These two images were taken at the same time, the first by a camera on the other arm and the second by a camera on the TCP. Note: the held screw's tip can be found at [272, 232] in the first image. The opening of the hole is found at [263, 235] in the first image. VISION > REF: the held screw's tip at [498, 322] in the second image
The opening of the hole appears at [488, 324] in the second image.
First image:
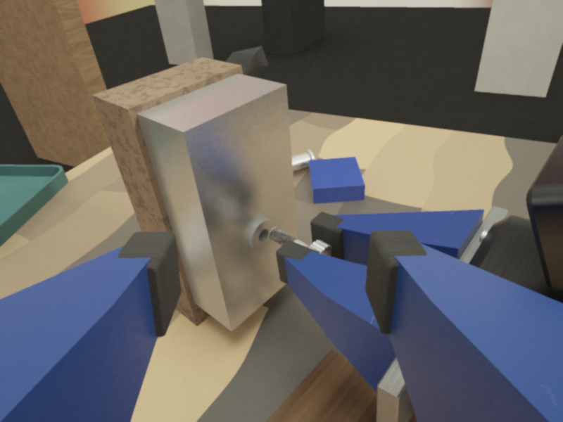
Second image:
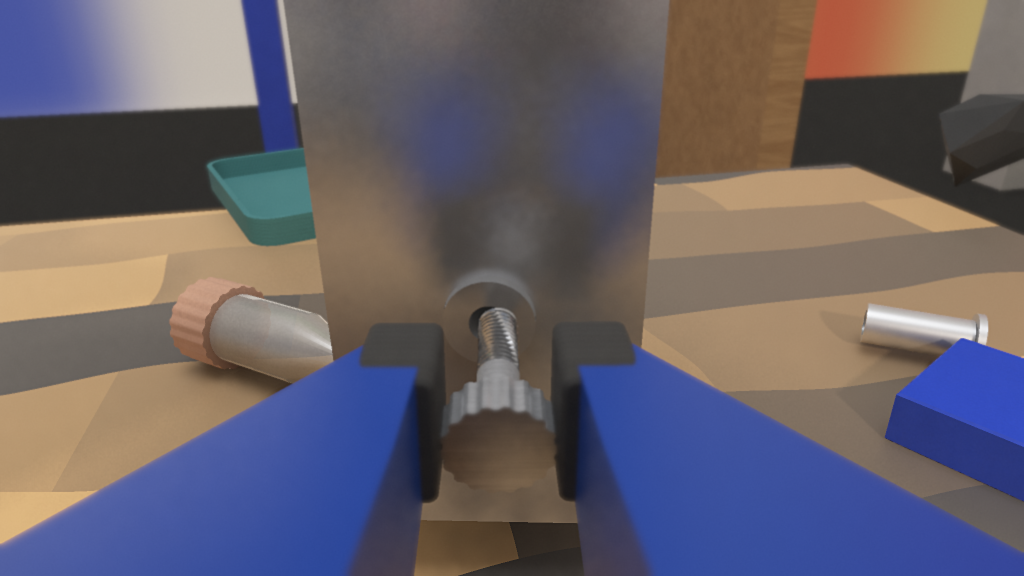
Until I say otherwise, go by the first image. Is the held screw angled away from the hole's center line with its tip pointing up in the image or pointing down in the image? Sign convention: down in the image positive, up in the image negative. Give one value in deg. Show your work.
Tip at [272, 232]
10 mm back along its center line: [290, 242]
If it were straight, that would be at [289, 241]
The difference has a component of 0.7 px down in the image
At about 2.3 px/mm, that's 0.7 / 2.3 = 0.3 mm
Its tail end leans asin(0.3 / 10) = 2° that way, so its tip points up in the image
Final answer: -2
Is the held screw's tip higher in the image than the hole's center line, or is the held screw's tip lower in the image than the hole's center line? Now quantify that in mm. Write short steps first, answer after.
Tip at [272, 232], hole at [263, 235]
Gap along the axis ≈ 4.2 mm
Pushed straight in, it lands at [265, 229]
Its miss has a component of 6.5 px up in the image
Scale that way ≈ 2.21 px/mm
Offset = 6.5 / 2.21 = 2.9 mm
Final answer: 2.9 mm higher
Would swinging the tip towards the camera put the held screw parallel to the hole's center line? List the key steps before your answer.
If it were straight, the held screw would be seen about 55° from end-on
It's seen about 62° from end-on
Its tail end leans 62 - 55 = 7° away from the camera, so its tip points towards the camera
Final answer: No
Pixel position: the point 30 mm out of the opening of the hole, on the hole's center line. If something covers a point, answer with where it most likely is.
[315, 263]
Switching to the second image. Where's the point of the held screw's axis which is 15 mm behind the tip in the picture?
[498, 386]
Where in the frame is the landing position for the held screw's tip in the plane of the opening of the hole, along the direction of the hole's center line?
[499, 310]
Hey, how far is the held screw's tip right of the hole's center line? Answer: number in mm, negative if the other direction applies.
1.4
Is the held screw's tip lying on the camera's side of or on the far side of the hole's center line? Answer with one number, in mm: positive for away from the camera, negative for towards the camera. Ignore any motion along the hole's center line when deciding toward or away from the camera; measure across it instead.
-2.7
